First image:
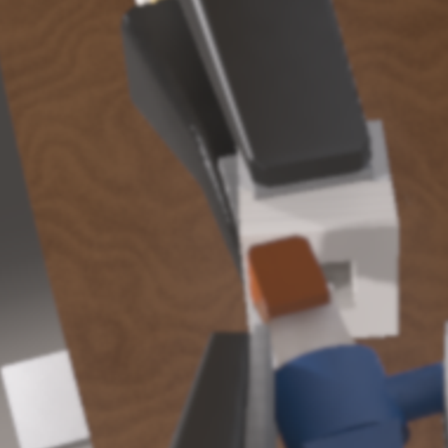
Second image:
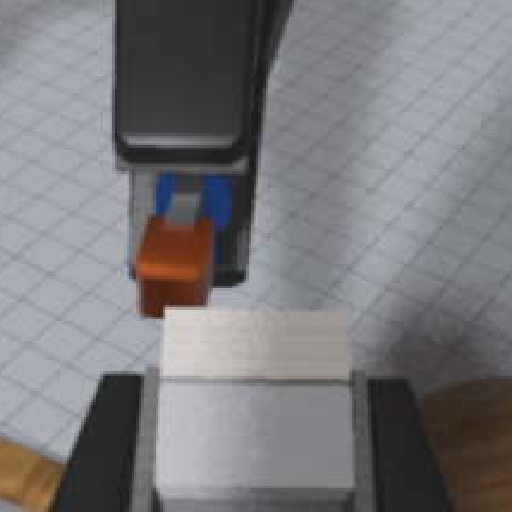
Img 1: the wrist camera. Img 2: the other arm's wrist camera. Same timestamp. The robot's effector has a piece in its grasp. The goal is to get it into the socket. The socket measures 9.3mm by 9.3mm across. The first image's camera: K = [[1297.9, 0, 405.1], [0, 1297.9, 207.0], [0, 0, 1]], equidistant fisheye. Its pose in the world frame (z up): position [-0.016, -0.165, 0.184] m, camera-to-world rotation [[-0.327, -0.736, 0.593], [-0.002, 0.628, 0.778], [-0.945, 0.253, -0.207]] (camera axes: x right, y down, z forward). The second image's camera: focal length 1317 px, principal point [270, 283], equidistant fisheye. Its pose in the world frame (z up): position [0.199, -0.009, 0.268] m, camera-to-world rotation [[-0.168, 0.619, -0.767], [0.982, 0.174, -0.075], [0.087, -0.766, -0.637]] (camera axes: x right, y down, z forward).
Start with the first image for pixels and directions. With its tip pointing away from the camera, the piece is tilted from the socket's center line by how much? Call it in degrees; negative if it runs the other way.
-6
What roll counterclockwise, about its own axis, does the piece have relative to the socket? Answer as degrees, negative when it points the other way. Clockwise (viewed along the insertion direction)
0
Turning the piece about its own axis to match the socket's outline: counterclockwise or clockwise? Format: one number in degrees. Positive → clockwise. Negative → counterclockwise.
0
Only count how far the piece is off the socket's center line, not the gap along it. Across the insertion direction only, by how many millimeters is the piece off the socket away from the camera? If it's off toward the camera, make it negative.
-10.6 mm
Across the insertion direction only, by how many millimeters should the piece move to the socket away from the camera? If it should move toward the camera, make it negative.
+10.6 mm
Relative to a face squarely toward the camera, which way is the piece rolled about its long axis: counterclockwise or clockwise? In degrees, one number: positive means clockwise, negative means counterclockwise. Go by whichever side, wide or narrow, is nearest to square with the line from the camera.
12
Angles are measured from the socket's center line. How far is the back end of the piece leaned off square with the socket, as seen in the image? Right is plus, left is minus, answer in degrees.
13°
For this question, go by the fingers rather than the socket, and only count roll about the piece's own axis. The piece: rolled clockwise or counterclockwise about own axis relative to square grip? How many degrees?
clockwise, 1°
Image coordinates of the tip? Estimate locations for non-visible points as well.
[274, 255]
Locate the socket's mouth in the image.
[321, 287]
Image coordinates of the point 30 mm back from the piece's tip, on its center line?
[347, 441]
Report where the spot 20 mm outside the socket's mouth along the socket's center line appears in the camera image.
[332, 398]
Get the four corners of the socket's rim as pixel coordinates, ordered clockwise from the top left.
[286, 265], [355, 260], [356, 309], [289, 313]
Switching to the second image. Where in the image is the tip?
[167, 300]
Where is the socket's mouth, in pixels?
[256, 361]
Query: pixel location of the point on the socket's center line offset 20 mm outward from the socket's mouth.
[258, 233]
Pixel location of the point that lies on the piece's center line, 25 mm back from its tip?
[197, 182]
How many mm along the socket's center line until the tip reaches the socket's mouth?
4.3 mm
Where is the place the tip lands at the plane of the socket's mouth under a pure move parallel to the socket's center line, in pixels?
[165, 329]
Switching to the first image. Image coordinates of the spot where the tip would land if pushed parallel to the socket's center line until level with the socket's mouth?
[273, 233]
